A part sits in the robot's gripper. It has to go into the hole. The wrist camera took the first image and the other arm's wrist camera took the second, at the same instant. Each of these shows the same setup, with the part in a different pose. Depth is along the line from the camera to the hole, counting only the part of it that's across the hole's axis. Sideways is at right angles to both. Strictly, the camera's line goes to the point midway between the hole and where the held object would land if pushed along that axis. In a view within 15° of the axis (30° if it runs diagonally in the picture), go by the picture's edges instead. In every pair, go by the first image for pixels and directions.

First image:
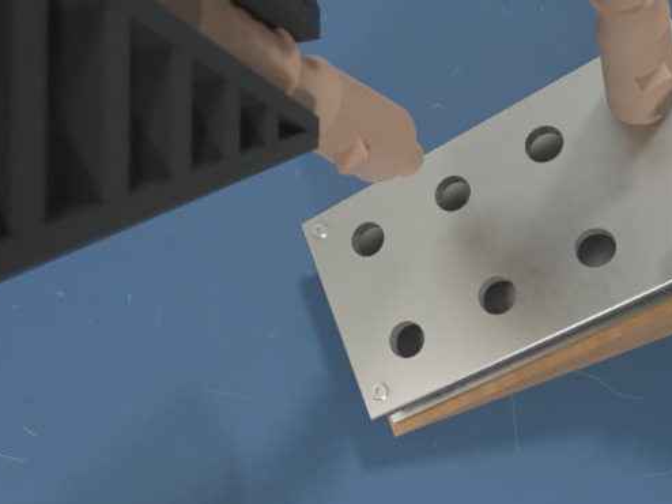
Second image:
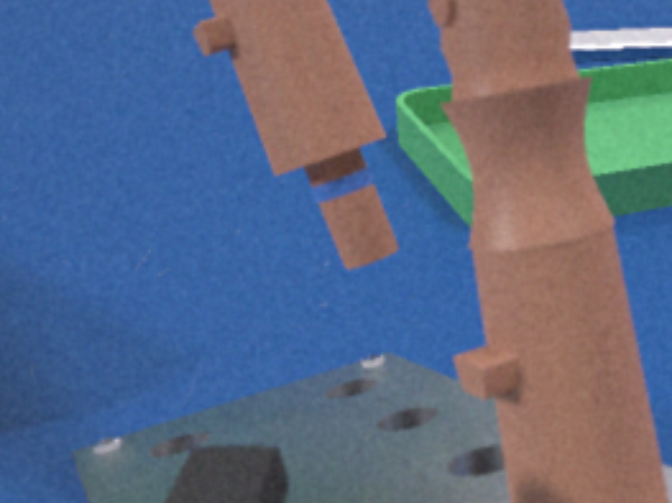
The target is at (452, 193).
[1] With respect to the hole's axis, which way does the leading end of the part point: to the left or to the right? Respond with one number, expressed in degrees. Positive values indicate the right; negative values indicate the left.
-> 1

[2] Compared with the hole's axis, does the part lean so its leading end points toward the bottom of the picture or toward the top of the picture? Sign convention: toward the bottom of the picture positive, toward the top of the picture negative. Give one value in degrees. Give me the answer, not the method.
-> -9

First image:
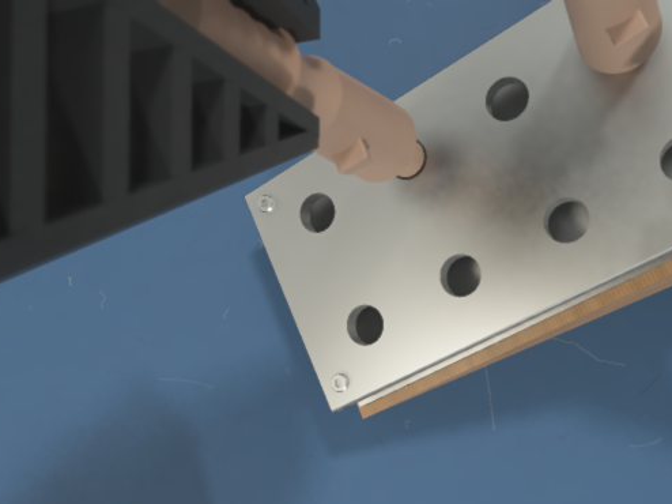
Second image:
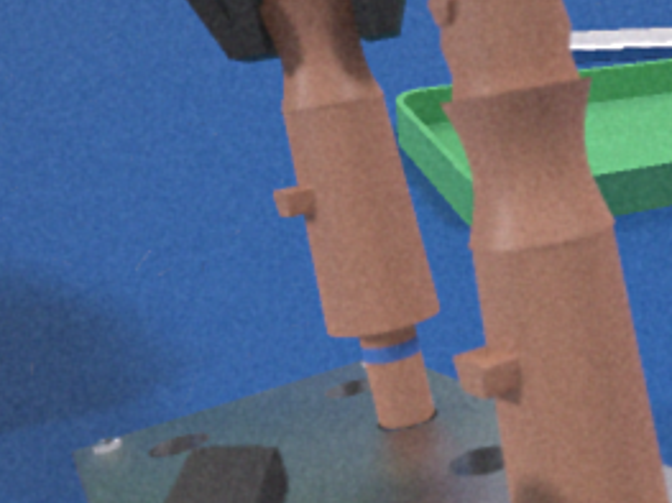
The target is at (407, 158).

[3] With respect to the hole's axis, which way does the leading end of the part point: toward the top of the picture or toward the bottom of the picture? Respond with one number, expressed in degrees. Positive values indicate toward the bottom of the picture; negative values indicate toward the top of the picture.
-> 0

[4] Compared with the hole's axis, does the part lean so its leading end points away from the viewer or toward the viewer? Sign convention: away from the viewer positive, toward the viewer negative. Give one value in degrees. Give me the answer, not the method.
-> 0

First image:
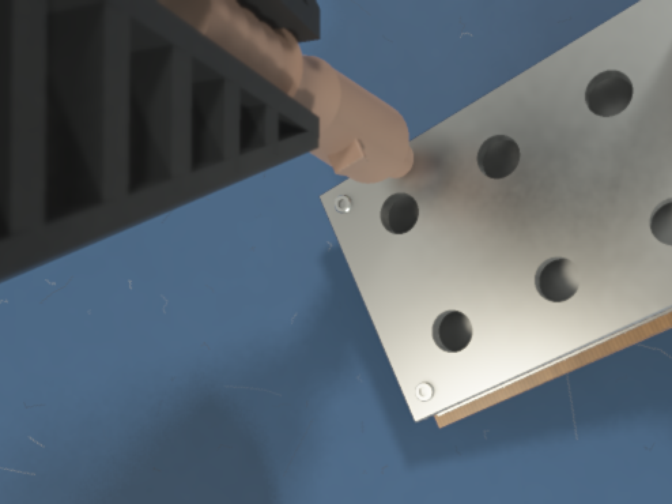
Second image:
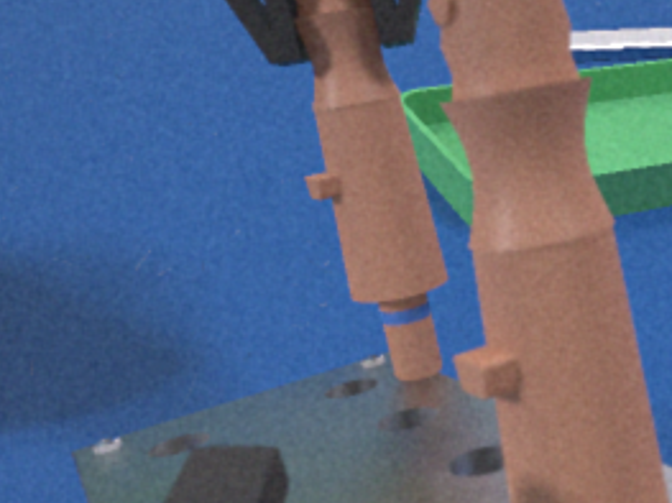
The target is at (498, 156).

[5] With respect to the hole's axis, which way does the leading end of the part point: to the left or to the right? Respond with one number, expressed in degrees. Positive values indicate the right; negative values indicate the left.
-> -3

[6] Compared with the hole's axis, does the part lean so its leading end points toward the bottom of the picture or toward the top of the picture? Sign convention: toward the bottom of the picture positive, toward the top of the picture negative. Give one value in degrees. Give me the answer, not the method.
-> 0
